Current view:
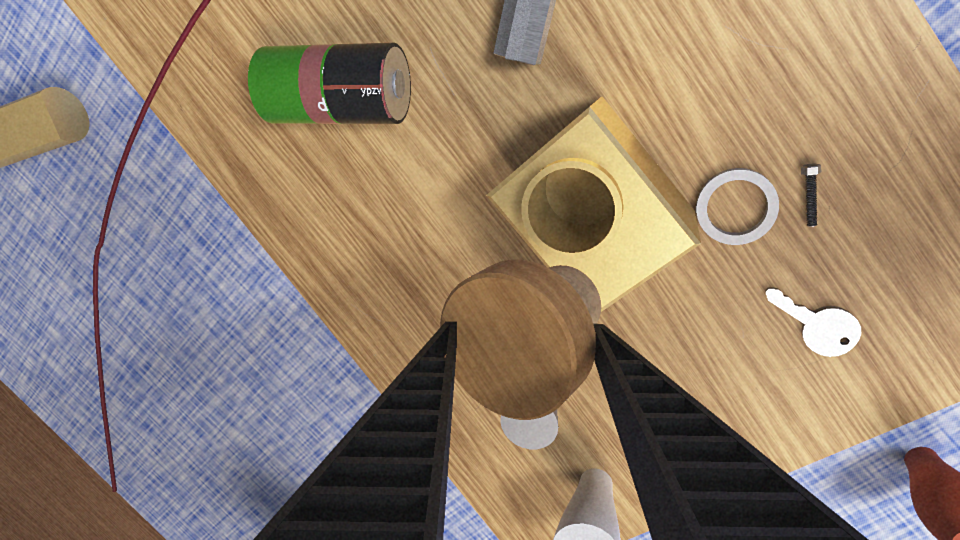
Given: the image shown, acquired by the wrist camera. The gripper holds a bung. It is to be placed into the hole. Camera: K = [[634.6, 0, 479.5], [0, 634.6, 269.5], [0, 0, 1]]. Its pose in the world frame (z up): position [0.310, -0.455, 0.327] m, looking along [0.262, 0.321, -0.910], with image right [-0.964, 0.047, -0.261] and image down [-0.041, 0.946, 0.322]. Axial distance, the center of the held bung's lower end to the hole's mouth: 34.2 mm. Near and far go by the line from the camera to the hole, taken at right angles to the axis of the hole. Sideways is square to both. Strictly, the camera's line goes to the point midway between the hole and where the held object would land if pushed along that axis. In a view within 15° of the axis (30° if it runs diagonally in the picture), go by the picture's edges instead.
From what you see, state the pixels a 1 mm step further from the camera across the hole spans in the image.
2.8
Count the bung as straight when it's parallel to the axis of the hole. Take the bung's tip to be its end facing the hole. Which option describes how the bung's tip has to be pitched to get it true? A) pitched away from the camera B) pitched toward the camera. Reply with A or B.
A
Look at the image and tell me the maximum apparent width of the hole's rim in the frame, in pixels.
87 px
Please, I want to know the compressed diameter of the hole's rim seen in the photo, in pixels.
84 px
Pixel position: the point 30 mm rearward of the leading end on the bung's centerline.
(519, 336)
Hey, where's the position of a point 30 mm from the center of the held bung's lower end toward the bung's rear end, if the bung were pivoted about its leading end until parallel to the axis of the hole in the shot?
(550, 342)
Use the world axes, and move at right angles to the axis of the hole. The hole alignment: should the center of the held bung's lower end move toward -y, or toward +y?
-y
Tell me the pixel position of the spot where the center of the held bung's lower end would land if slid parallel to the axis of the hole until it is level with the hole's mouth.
(579, 266)
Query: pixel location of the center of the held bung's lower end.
(566, 301)
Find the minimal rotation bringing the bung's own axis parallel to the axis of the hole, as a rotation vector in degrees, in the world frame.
[-1, -17, 0]
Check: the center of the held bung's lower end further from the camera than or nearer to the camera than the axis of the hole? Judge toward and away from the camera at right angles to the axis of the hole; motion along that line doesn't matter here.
further
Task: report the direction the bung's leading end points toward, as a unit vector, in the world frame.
[-0.30, 0.01, -0.95]
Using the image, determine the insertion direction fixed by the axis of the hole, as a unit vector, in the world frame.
[0.00, 0.00, -1.00]
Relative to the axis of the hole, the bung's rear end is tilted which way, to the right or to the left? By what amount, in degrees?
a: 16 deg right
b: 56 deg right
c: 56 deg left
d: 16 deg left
d
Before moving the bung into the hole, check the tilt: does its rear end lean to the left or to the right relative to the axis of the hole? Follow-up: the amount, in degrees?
left, 16 deg
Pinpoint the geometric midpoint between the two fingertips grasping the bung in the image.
(523, 334)
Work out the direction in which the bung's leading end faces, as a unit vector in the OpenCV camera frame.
[0.54, -0.29, 0.79]
